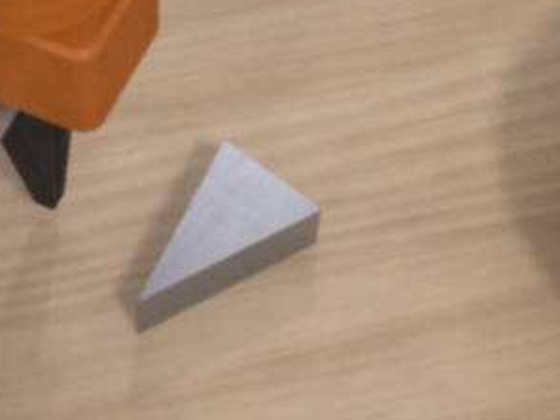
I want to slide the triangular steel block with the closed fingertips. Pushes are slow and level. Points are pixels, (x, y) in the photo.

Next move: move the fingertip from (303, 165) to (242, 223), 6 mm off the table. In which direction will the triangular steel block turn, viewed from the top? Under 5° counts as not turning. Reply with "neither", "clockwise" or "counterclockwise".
neither
